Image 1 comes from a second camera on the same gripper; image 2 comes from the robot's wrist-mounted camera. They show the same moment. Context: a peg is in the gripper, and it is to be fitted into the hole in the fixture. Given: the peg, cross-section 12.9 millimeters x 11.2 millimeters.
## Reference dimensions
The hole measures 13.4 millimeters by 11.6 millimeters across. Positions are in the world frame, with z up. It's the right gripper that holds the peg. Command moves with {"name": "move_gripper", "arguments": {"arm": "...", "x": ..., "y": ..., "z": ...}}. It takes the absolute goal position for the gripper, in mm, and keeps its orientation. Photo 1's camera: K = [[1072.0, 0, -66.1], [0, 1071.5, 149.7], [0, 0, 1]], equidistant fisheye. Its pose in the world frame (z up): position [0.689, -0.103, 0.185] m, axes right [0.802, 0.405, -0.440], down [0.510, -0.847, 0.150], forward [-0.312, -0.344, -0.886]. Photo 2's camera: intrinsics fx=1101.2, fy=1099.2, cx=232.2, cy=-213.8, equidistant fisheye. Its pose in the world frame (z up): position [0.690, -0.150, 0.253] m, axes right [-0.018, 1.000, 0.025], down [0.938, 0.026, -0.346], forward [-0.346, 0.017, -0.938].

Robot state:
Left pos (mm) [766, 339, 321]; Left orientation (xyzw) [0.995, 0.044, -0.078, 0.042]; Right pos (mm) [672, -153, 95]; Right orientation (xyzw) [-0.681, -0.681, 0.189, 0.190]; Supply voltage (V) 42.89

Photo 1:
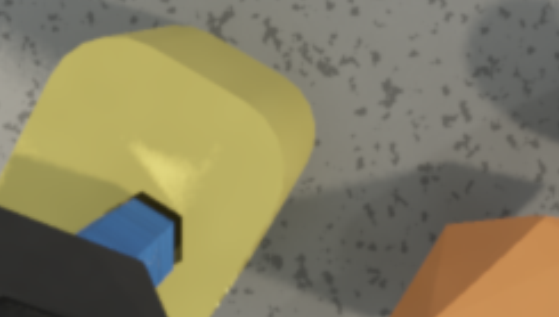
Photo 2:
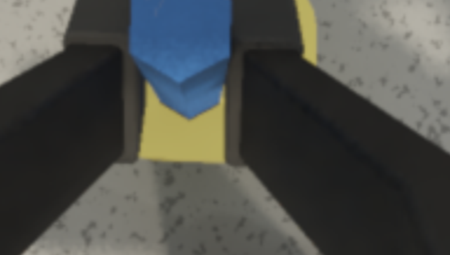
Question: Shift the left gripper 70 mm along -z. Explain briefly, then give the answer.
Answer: Now at [766, 339, 321]
Move by [0, 0, -70]
x: 766 + 0 = 766
y: 339 + 0 = 339
z: 321 - 70 = 251
Answer: {"name": "move_gripper", "arguments": {"arm": "left", "x": 766, "y": 339, "z": 251}}
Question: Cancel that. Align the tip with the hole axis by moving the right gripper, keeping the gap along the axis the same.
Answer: {"name": "move_gripper", "arguments": {"arm": "right", "x": 672, "y": -153, "z": 95}}
